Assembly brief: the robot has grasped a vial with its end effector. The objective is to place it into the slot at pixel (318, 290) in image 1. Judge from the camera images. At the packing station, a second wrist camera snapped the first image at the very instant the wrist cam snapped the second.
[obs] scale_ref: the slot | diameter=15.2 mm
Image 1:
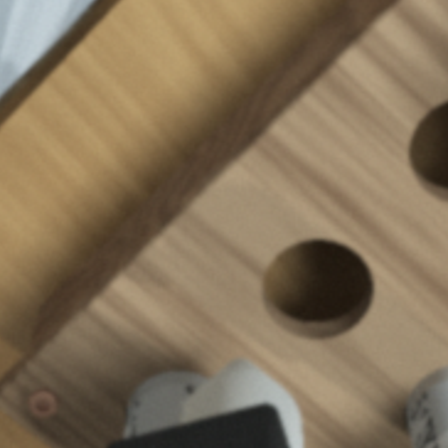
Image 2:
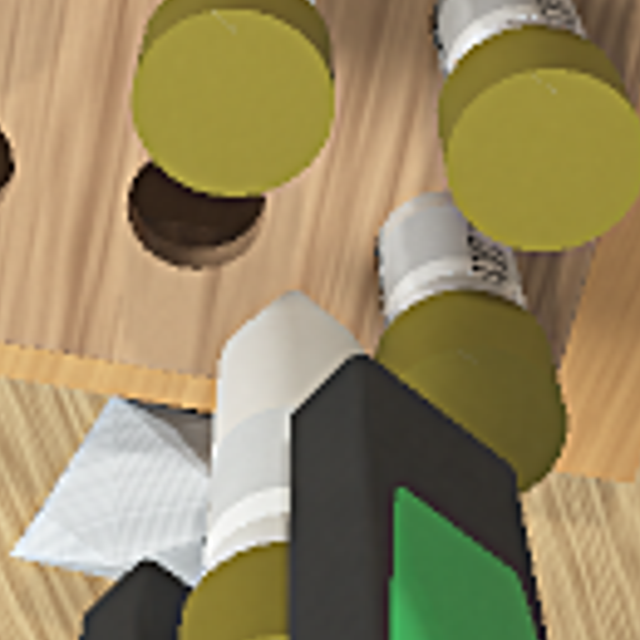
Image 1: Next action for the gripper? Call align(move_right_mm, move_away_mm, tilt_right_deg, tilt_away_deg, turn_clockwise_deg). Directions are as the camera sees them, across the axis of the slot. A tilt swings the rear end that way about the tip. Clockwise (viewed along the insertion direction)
align(10.8, -5.3, 0, 0, 0)
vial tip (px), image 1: (240, 370)
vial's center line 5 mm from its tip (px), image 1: (240, 390)
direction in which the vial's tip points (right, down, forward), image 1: [0.00, -0.35, 0.94]
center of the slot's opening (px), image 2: (196, 208)
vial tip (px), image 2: (293, 306)
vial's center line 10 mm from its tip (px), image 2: (293, 357)
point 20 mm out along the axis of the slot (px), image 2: (185, 301)
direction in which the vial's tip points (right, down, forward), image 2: [0.00, -0.35, 0.94]
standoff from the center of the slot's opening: 11 mm
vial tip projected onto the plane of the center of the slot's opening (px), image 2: (293, 254)
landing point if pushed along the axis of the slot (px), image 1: (240, 329)

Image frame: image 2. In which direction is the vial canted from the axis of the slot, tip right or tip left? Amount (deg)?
0°

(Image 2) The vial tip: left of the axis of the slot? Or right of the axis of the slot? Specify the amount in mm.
11 mm right
